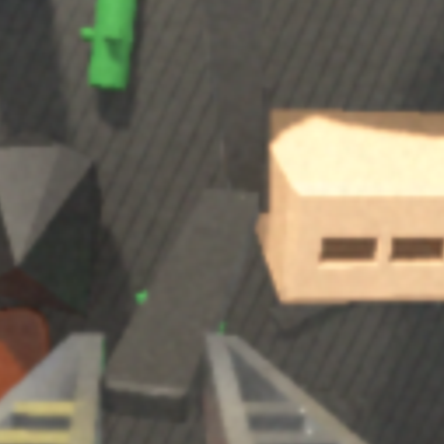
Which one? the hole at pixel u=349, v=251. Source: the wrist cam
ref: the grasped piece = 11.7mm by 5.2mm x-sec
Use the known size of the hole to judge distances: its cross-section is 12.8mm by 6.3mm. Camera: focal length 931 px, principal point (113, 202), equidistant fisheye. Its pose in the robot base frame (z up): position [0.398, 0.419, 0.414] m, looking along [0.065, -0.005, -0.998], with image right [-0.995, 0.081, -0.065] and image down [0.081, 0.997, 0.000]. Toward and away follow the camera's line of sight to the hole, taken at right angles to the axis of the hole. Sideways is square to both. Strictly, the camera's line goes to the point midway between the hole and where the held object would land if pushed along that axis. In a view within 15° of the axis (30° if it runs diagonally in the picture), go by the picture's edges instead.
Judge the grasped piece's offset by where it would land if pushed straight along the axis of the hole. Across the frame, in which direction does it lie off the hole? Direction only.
left
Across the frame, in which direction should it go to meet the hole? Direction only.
right
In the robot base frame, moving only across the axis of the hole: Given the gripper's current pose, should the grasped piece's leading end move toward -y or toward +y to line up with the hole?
+y
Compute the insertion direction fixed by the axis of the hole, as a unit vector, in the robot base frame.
[0.01, -0.33, -0.94]
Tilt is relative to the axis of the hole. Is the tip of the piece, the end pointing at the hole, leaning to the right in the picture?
Yes
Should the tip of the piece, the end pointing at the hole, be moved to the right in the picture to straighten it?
No
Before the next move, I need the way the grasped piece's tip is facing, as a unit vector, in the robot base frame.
[-0.23, -0.30, -0.93]
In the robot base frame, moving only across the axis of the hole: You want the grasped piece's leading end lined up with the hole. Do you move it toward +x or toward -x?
-x
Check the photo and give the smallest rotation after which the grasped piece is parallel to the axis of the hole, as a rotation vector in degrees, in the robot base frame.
[-1, -13, 5]
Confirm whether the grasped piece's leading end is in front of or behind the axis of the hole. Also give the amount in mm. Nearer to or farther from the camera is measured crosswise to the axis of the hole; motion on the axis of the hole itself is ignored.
22.8 mm in front
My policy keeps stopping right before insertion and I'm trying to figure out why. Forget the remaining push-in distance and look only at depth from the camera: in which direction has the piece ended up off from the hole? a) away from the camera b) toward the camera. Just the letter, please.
b
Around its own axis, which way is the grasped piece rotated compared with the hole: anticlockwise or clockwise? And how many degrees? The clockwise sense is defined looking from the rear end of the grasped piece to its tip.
0 deg
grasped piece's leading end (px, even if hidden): (233, 201)
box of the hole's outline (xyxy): [320, 238, 378, 264]
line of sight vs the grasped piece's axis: 20 deg
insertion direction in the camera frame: [0.02, -0.33, 0.94]
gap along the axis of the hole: 1.9 mm
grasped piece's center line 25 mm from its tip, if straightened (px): (247, 245)
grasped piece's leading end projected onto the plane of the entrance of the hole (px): (232, 198)
